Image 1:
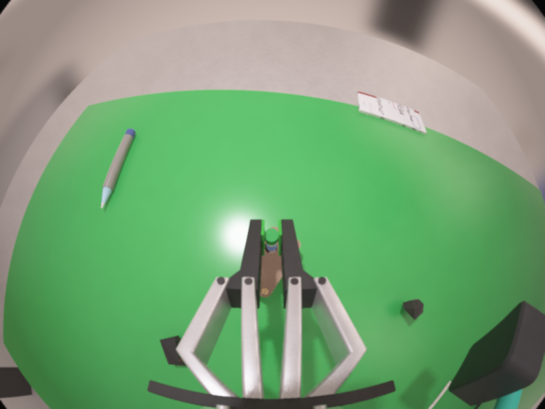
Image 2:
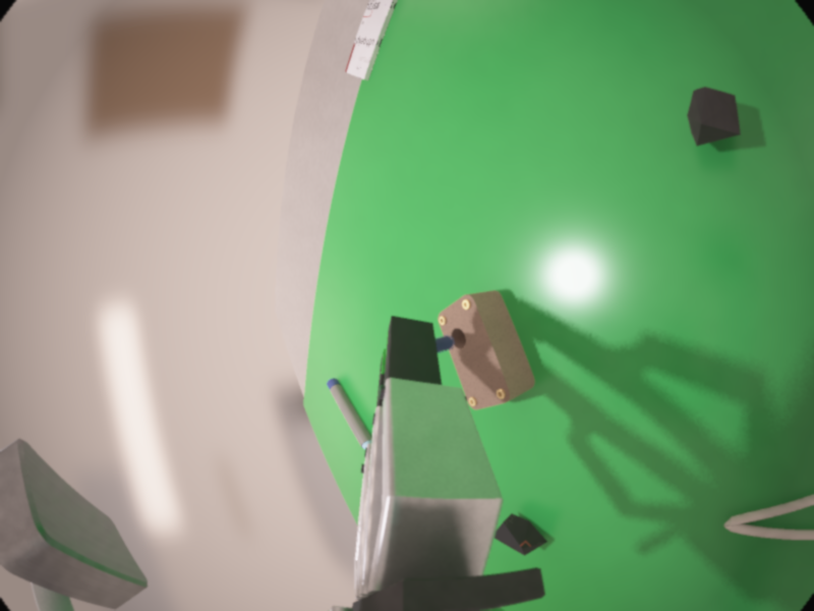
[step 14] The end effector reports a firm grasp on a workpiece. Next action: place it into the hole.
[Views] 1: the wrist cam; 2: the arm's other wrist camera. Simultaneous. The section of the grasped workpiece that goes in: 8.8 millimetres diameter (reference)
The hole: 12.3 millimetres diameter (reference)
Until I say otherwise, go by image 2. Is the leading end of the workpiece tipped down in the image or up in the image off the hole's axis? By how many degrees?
0°
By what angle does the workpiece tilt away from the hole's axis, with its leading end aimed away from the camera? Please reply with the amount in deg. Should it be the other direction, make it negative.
0
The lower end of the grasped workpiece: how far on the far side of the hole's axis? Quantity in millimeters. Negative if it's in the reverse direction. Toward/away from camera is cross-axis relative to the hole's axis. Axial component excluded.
-1.4
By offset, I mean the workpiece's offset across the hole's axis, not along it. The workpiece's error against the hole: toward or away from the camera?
Toward
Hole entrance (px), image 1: (271, 247)
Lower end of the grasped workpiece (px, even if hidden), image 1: (271, 246)
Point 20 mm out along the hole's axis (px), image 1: (270, 241)
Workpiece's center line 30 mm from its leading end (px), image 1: (271, 236)
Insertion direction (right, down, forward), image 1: [0.00, 0.43, 0.91]
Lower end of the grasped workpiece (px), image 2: (449, 342)
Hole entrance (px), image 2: (458, 338)
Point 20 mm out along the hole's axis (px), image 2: (431, 345)
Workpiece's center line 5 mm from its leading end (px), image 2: (443, 343)
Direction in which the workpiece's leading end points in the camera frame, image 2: [0.83, -0.14, 0.54]
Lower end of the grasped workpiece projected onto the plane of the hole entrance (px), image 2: (459, 339)
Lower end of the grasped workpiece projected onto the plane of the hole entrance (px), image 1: (271, 248)
